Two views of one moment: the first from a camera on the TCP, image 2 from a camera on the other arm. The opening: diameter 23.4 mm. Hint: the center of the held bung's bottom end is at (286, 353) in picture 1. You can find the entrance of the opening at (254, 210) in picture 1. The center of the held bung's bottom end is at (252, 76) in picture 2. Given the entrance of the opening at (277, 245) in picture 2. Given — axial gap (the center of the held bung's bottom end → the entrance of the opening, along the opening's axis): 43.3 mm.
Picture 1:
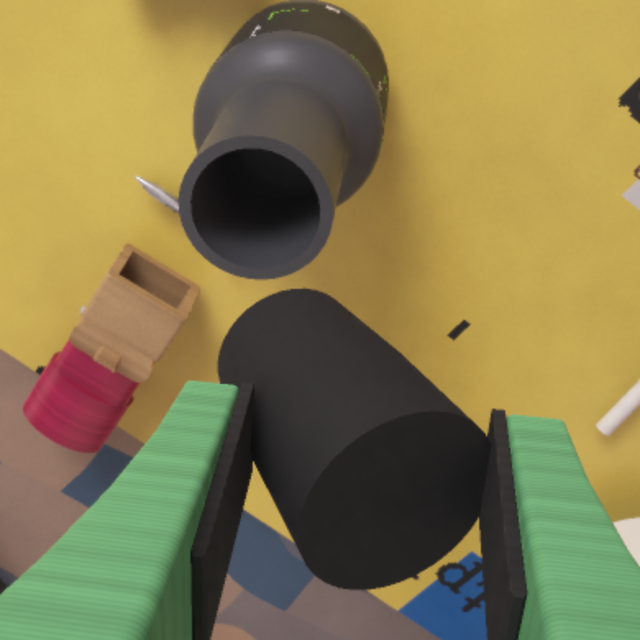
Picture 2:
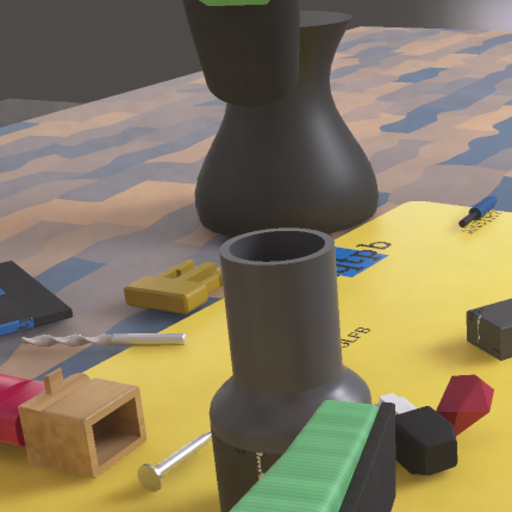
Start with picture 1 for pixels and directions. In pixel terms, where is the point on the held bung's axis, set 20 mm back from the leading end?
(349, 437)
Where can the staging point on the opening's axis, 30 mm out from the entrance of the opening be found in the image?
(223, 290)
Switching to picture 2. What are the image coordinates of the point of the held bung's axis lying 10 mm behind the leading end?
(247, 38)
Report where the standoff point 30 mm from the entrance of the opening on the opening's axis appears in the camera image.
(266, 124)
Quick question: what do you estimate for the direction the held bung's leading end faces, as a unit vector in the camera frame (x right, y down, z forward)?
[-0.05, 0.63, 0.78]
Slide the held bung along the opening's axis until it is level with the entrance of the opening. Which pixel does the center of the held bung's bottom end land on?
(269, 261)
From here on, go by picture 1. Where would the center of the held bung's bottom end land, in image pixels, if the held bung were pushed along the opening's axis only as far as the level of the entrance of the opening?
(318, 222)
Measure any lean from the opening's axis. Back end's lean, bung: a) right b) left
a
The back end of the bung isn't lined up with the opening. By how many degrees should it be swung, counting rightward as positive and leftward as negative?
-29°
